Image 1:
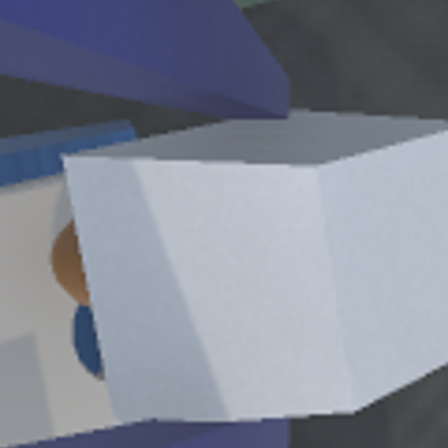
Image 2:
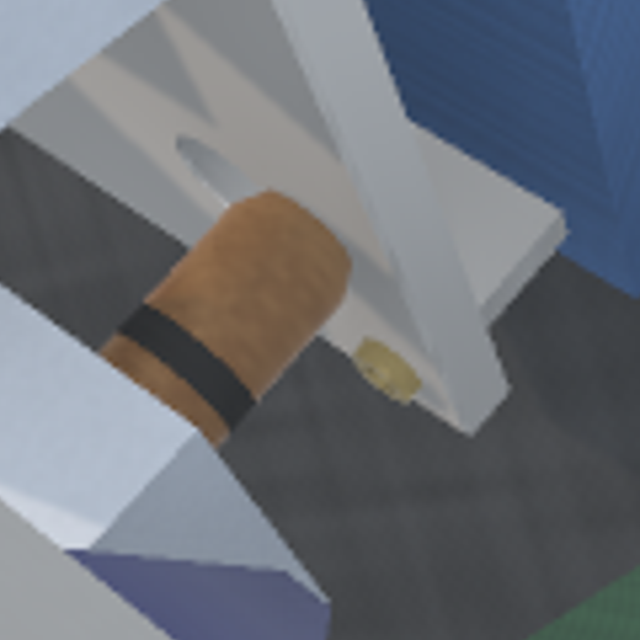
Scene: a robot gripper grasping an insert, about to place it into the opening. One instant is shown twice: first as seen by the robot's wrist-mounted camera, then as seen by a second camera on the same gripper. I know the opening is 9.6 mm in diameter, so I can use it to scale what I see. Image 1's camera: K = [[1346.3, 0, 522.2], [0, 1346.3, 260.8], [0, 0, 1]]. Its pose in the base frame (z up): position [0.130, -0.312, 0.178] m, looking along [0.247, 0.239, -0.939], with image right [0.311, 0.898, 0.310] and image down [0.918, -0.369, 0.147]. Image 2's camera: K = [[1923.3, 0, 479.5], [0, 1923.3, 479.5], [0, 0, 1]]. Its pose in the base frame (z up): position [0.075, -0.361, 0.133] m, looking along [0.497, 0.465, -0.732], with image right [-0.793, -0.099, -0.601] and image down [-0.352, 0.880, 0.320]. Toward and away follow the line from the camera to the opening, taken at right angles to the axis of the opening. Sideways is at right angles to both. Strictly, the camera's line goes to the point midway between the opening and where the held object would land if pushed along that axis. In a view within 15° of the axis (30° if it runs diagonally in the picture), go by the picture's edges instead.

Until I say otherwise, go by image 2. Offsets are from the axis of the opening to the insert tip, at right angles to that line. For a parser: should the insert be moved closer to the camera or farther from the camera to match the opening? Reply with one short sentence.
It should be moved farther from the camera.
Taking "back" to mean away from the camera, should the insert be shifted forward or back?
back
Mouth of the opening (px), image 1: (116,329)
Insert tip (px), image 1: (82,258)
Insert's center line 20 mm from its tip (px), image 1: (238,258)
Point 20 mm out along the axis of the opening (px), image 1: (269,335)
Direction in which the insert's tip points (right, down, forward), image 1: [-0.84, 0.00, 0.54]
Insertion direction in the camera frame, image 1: [-0.84, 0.00, 0.55]
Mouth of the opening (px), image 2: (236,193)
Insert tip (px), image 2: (308,230)
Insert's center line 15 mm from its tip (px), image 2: (147,411)
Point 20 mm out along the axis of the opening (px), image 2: (25,424)
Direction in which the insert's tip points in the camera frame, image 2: [0.63, -0.75, 0.20]
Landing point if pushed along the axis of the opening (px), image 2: (310,227)
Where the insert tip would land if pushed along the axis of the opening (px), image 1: (80,258)
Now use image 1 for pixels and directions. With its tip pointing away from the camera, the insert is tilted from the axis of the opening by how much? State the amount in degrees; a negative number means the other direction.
-0.7
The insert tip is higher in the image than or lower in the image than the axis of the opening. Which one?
Higher
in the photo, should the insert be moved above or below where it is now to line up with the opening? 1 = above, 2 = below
2
